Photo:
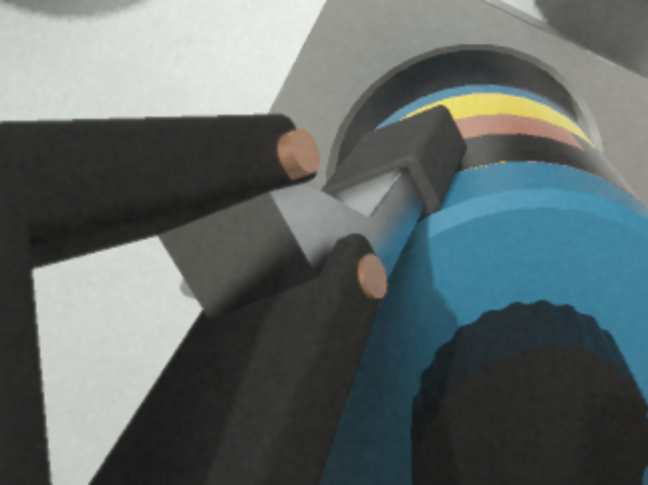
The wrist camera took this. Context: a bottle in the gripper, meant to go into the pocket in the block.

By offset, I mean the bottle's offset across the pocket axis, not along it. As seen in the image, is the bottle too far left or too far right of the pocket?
Too far left

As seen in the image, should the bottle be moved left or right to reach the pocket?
Right

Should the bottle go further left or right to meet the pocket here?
right
